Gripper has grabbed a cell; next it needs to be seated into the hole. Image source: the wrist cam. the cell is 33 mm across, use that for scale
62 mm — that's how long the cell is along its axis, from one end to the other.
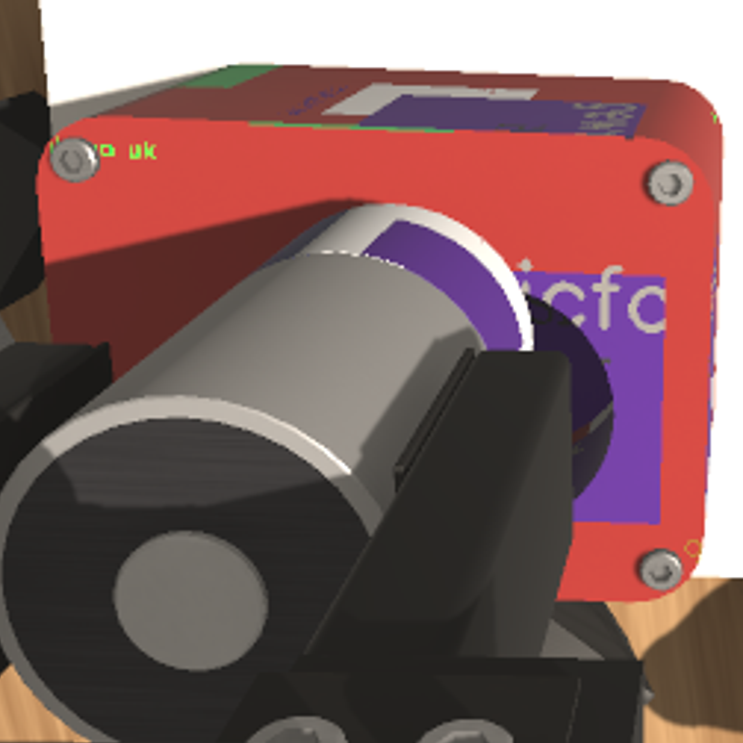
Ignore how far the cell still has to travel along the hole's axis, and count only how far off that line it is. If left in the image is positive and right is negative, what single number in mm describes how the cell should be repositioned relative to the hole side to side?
-7.4 mm
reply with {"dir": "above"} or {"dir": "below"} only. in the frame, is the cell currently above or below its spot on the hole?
{"dir": "above"}
